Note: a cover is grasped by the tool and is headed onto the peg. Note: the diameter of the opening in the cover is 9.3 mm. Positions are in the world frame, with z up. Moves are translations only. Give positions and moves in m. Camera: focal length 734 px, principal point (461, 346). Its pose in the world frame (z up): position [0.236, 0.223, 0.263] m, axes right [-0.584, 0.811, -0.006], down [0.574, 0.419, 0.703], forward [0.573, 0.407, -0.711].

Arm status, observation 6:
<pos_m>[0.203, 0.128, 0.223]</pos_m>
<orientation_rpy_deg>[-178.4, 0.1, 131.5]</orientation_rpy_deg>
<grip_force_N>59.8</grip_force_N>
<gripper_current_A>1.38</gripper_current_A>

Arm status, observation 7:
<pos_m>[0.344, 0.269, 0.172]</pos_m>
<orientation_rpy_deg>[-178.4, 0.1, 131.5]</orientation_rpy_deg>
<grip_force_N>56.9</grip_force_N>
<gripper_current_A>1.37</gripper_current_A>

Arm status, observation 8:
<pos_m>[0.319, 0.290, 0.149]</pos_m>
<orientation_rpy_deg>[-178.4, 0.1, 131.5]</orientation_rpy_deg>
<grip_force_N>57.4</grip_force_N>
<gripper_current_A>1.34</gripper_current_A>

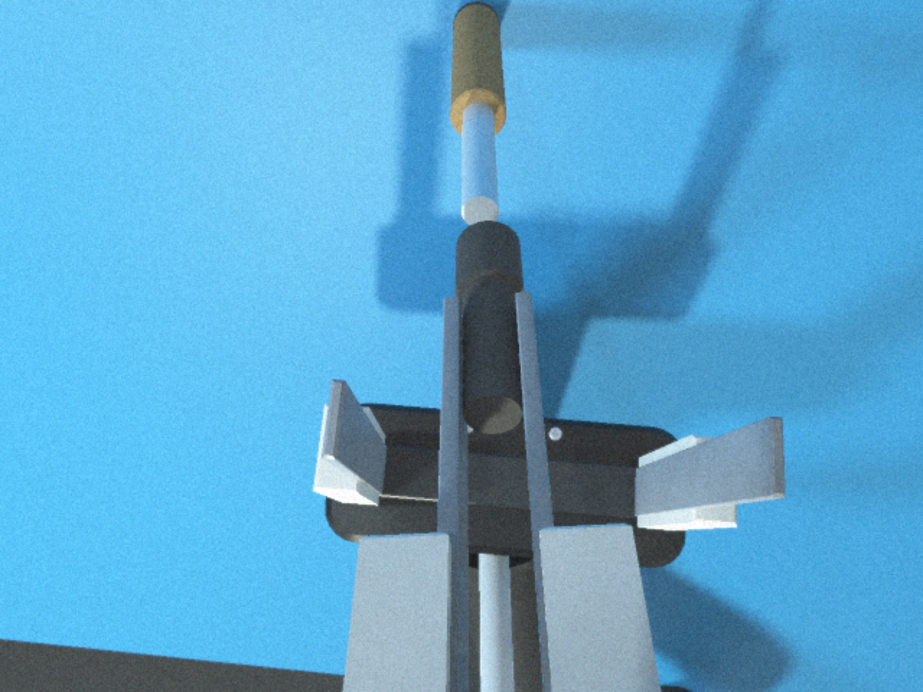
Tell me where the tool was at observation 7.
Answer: [0.344, 0.269, 0.172]

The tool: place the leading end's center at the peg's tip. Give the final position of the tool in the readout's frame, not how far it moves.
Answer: [0.316, 0.286, 0.141]

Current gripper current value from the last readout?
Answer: 1.34 A

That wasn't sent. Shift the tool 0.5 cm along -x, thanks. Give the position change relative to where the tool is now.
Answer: [-0.005, 0.000, 0.000]
